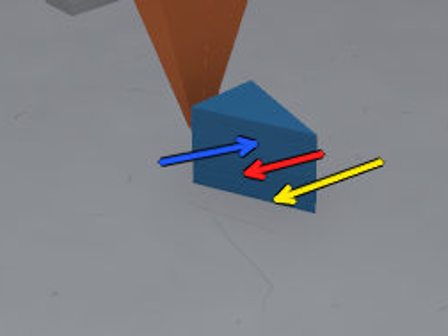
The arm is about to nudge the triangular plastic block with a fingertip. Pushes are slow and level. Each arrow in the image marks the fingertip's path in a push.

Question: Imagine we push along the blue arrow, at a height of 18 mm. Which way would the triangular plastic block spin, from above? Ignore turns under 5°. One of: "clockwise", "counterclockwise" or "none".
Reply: clockwise
